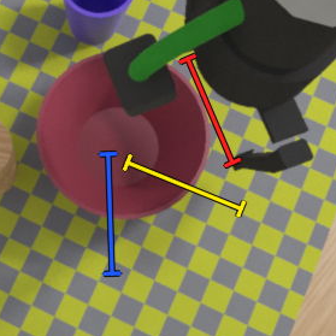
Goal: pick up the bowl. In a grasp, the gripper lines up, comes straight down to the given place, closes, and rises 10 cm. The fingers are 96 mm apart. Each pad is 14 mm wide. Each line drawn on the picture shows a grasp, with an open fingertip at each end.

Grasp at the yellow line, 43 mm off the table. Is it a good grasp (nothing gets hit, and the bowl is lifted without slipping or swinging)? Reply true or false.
false
